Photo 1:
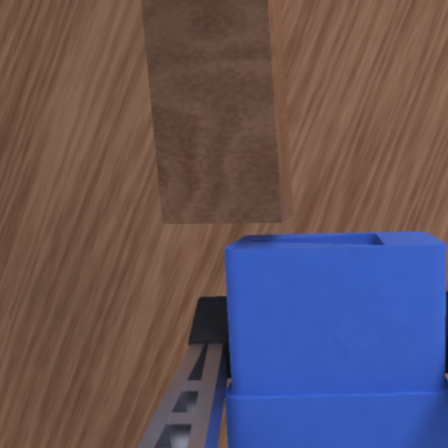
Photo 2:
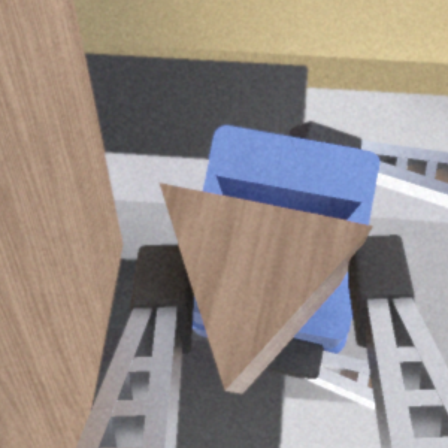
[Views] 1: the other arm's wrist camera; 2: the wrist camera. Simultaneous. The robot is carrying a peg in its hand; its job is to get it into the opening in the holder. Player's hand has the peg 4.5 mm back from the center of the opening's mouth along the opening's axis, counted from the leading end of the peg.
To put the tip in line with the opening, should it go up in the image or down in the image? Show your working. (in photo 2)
Tip at (260, 310), opening at (280, 230)
Gap along the axis ≈ 4.5 mm
Pushed straight in, it lands at (260, 313)
Its miss has a component of 82.6 px down in the image
Scale that way ≈ 4.34 px/mm
Offset = 82.6 / 4.34 = 19.0 mm
Answer: up
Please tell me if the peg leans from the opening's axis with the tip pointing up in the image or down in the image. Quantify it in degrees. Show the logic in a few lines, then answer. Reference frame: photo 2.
Tip at (260, 310)
50 mm back along its center line: (255, 284)
If it were straight, that would be at (257, 277)
The difference has a component of 7.2 px down in the image
At about 5.8 px/mm, that's 7.2 / 5.8 = 1.2 mm
Its back end leans asin(1.2 / 50) = 1° that way, so its tip points up in the image
Answer: up, 1 deg
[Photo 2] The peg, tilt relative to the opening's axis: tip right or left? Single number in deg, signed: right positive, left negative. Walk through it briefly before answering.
Tip at (260, 310)
50 mm back along its center line: (255, 284)
If it were straight, that would be at (257, 277)
The difference has a component of 1.6 px left
At about 5.86 px/mm, that's 1.6 / 5.86 = 0.3 mm
Its back end leans asin(0.3 / 50) = 0° that way
Answer: 0
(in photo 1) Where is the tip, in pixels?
(246, 220)
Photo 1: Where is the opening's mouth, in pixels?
(335, 239)
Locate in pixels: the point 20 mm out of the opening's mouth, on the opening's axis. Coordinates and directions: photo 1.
(333, 146)
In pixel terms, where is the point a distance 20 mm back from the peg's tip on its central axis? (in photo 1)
(239, 127)
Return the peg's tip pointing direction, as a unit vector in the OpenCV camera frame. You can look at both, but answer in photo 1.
[0.05, 0.98, 0.20]
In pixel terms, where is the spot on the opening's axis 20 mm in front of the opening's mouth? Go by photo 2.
(281, 211)
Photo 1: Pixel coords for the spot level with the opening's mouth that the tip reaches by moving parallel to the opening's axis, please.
(247, 240)
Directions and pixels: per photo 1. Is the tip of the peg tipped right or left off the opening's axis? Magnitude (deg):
right, 1 deg
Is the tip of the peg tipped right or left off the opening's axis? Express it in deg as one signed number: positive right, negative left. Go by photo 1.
+1
